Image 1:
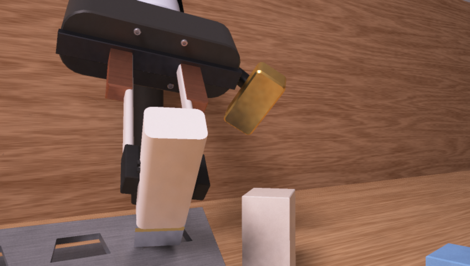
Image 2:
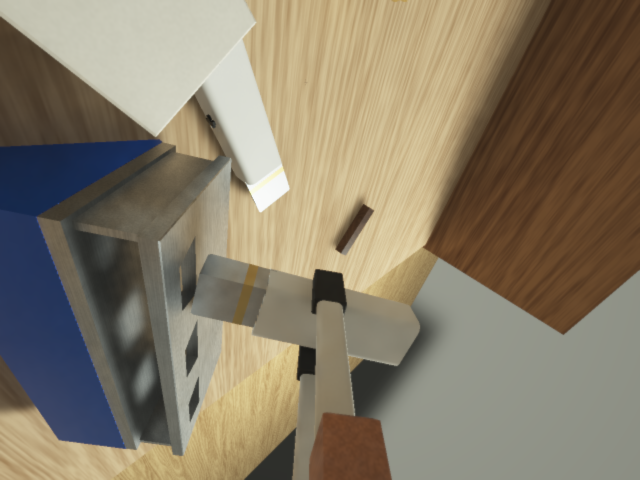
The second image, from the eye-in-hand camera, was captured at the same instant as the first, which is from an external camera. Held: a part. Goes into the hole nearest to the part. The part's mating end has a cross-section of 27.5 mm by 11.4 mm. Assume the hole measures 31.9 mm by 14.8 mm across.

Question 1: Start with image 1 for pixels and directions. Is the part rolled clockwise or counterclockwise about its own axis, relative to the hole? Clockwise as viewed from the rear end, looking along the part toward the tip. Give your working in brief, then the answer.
Across its tip, its midline runs from (135, 238) to (177, 237)
Matched to the hole, that would run from (135, 242) to (176, 233)
So it's rolled about 11° clockwise
So: clockwise
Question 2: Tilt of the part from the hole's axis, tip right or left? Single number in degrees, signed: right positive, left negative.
5
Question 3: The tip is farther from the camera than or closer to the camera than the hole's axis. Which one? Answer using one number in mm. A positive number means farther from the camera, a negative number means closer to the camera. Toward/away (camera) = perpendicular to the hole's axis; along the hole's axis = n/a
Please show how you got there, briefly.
Image 1: tip at (156, 238), hole at (165, 234)
Image 2: tip at (198, 286), hole at (188, 278)
Let g be the gap along the axis, d the offset away from image 1's camera, and s the offset to the right in image 1
s ≈ -4.5 mm
In image 1 it looks -3.6 mm out along the axis: 0.6 g + 0.8 d + 0.01 s = -3.6
In image 2 it looks 4.6 mm out along the axis: 0.96 g - 0.28 d - 0.08 s = 4.6
Solving: g = 2.6 mm, d = -6.4 mm
So: -6.4
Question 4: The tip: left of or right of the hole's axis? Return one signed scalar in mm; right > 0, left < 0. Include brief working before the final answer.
Tip at (156, 238), hole at (165, 234)
Gap along the axis ≈ 2.6 mm
Pushed straight in, it lands at (156, 240)
Its miss has a component of 7.2 px left
Scale that way ≈ 1.61 px/mm
Offset = 7.2 / 1.61 = 4.5 mm
So: -4.5
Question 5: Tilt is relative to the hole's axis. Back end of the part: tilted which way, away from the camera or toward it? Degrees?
Toward the camera, 7°
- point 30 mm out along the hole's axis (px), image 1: (176, 204)
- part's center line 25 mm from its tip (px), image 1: (160, 215)
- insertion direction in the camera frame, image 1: [-0.31, 0.74, 0.59]
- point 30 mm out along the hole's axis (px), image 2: (262, 291)
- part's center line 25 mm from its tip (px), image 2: (256, 300)
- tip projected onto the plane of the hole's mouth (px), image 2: (192, 285)
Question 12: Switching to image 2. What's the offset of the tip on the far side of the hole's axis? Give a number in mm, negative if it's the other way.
7.4
